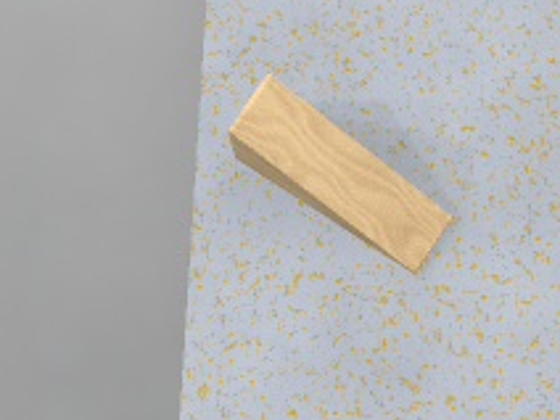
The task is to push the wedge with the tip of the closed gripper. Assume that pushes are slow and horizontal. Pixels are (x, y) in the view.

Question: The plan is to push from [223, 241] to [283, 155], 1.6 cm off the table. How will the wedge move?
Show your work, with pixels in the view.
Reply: In the view, it goes mostly up.
The center of mass is at [316, 162].
The push's line passes left of the center of mass.
Pushing up, left of the center of mass, turns it clockwise.
Answer: It slides, and turns clockwise by about 15° (seen from above).
